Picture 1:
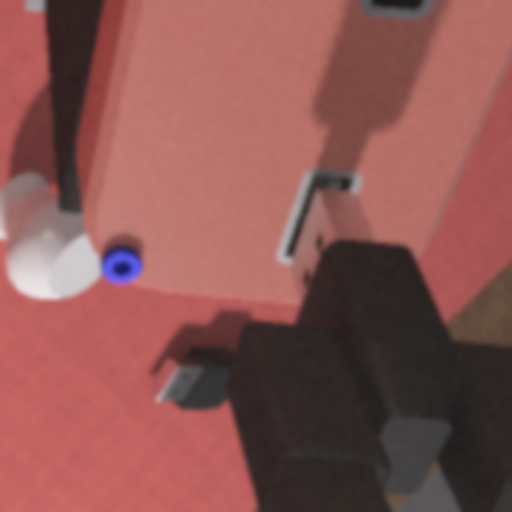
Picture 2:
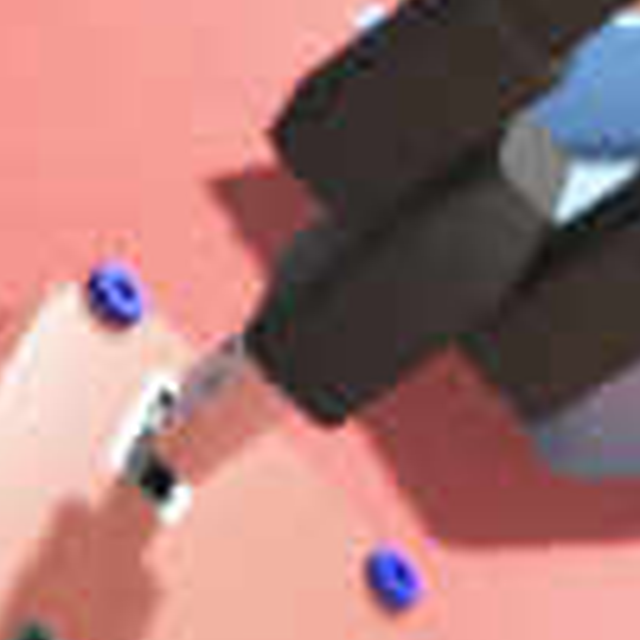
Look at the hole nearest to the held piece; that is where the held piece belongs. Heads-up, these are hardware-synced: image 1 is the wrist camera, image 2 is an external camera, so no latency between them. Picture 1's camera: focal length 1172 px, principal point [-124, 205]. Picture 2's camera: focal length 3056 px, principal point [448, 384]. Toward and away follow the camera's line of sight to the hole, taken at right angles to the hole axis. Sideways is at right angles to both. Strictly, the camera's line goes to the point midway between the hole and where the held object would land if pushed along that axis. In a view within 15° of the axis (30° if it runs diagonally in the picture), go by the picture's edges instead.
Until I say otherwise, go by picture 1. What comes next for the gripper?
It's lined up and straight, so guide it straight in.

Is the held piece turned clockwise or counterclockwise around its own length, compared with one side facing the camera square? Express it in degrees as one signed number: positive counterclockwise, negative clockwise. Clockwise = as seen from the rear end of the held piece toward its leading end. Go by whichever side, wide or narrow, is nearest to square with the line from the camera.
-30.3
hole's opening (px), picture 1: [318, 218]
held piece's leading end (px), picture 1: [321, 230]
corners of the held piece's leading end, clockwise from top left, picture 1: [316, 187], [357, 191], [326, 271], [288, 268]
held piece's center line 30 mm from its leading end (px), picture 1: [391, 424]
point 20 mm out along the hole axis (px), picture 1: [360, 336]
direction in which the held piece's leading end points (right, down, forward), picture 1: [0.08, -0.60, 0.79]
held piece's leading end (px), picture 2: [186, 429]
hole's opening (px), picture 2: [164, 445]
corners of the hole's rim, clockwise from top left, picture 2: [162, 381], [207, 427], [167, 512], [119, 464]
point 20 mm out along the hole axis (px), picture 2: [363, 294]
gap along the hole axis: 2.2 mm
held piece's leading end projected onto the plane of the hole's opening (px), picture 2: [165, 445]
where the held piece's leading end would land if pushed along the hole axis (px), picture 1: [317, 219]
